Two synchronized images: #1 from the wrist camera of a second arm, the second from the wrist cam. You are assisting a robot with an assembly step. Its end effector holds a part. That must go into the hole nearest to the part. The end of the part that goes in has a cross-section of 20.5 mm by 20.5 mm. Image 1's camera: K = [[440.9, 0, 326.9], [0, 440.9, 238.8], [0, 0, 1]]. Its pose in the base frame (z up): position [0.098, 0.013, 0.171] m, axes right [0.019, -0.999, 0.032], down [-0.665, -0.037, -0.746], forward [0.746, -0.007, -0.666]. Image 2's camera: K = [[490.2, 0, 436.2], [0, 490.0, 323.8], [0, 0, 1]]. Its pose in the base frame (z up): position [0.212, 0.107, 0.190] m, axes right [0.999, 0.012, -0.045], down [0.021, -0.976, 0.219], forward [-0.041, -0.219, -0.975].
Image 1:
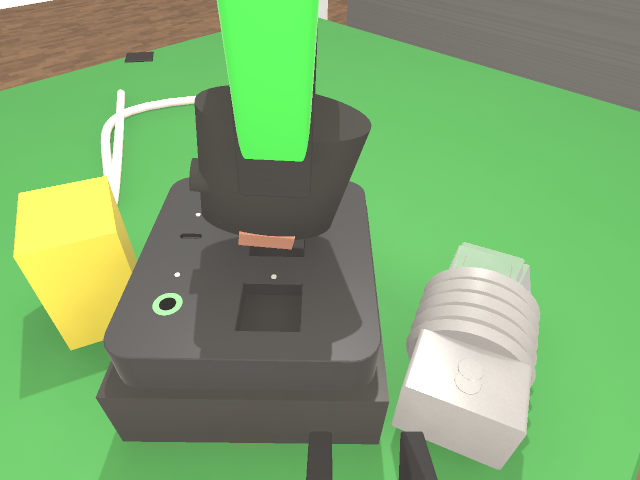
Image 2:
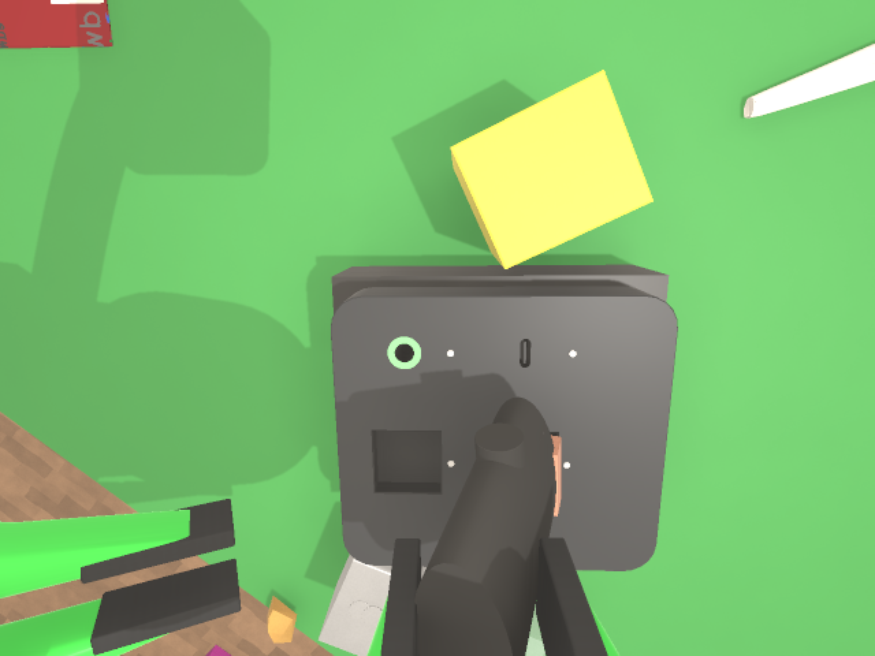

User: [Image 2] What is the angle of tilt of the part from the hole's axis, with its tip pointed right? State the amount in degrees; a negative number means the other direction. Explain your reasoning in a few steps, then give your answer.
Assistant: Tip at [526, 460]
50 mm back along its center line: [480, 608]
If it were straight, that would be at [560, 585]
The difference has a component of 84.9 px left
At about 4.96 px/mm, that's 84.9 / 4.96 = 17.1 mm
Its tail end leans asin(17.1 / 50) = 20° that way, so its tip points right
=> 20
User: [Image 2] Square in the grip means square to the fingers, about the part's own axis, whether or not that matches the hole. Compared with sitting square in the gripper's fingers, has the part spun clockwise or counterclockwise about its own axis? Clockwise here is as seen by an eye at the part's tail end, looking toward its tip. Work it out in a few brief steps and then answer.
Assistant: Across its tip, its midline runs from [494, 455] to [560, 465]
Square in the fingers, that would run from [494, 453] to [560, 467]
So it's rolled about 5° counterclockwise
=> counterclockwise
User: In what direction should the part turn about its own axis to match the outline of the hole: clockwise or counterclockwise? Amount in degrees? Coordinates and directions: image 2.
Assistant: clockwise, 3°
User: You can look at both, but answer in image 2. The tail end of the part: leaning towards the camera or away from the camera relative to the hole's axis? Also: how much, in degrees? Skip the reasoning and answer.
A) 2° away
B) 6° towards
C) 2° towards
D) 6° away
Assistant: D
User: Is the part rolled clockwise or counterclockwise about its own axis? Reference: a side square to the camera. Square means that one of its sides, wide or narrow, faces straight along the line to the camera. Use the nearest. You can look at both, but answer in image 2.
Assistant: counterclockwise
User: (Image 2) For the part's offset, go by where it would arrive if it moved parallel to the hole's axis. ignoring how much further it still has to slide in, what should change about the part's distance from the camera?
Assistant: make it farther
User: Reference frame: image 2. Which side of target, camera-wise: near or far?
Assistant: Near.
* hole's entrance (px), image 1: [278, 238]
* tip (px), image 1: [266, 225]
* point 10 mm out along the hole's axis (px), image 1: [277, 219]
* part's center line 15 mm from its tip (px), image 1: [270, 205]
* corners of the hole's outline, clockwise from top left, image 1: [255, 221], [305, 222], [303, 256], [249, 255]
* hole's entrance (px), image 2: [521, 464]
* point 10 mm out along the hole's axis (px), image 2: [526, 481]
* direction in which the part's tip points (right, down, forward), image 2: [0.35, -0.38, 0.86]
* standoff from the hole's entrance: 6.1 mm
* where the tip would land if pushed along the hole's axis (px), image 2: [523, 450]
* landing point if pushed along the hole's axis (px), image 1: [267, 237]
